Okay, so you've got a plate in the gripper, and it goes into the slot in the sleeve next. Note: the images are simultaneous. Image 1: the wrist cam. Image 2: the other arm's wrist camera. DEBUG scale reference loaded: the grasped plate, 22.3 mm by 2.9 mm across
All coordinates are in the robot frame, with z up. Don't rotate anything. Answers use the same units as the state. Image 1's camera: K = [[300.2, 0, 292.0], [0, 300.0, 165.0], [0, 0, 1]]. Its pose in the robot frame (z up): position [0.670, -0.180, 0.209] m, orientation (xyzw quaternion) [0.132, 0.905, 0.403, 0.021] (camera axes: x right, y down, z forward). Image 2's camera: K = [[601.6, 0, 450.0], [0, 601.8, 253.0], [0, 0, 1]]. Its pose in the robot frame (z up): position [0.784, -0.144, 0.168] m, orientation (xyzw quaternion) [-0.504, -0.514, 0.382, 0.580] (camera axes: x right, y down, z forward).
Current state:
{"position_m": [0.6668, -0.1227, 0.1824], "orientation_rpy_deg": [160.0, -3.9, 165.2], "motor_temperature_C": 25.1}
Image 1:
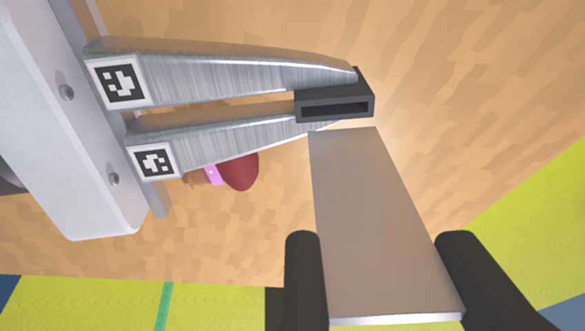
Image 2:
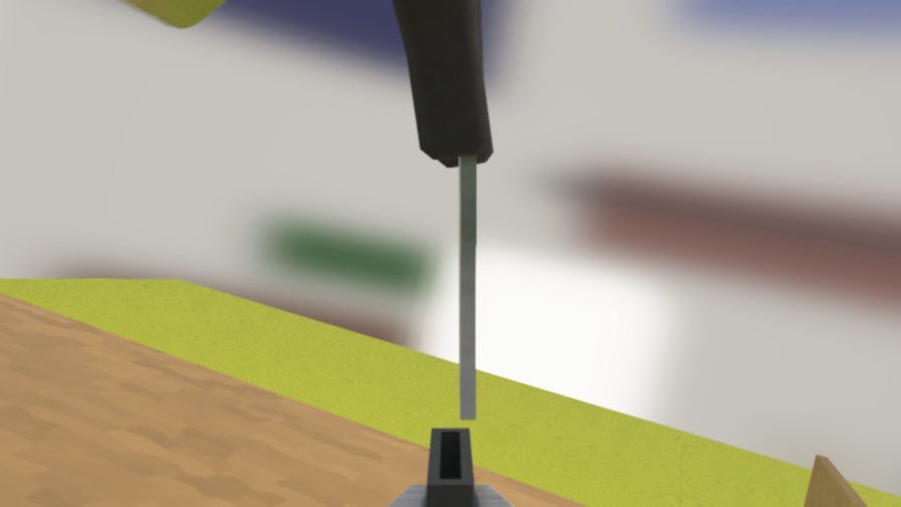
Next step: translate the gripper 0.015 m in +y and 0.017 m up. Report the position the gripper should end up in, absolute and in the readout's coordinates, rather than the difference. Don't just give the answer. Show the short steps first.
Now at [0.6668, -0.1227, 0.1824]
Move by [0.0000, 0.0150, 0.0170]
x: 0.6668 + 0.0000 = 0.6668
y: -0.1227 + 0.0150 = -0.1077
z: 0.1824 + 0.0170 = 0.1994
=> [0.6668, -0.1077, 0.1994]
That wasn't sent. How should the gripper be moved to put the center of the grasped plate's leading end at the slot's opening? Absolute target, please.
[0.6670, -0.1237, 0.1714]
